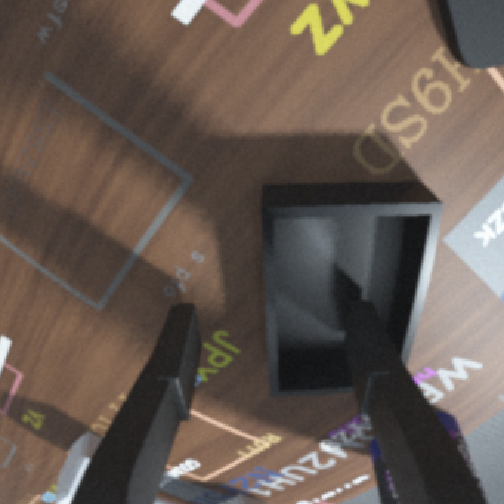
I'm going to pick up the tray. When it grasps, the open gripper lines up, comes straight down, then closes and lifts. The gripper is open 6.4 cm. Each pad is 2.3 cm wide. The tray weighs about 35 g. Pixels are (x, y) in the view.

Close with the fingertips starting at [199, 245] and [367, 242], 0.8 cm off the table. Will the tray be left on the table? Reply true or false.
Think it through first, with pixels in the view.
Way in: clear.
The fingers overlap it by 1.4 cm from their tips.
Width at the pads: 0.4 cm
Once gripped, the pads press on it head-on.
Weight: about 35 g
Center of mass: [341, 296], 3.9 cm horizontally from the middle of where it's gripped
The pads can hold that.
Answer: false
